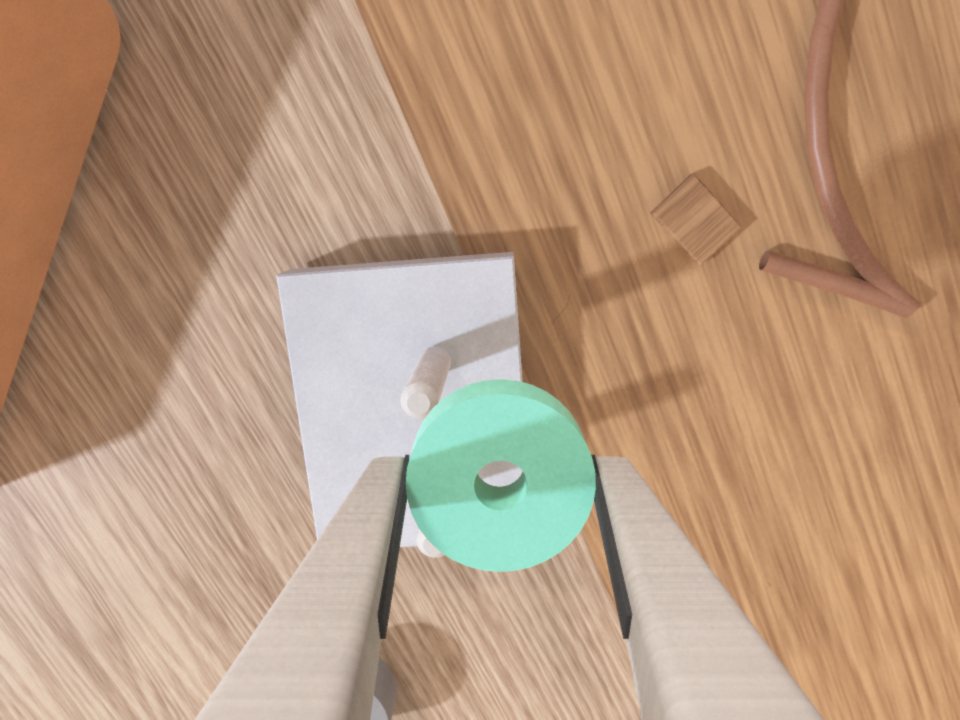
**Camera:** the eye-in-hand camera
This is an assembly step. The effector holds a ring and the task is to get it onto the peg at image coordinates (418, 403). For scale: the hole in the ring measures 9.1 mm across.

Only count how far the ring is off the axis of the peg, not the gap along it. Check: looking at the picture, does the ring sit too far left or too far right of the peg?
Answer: Too far right
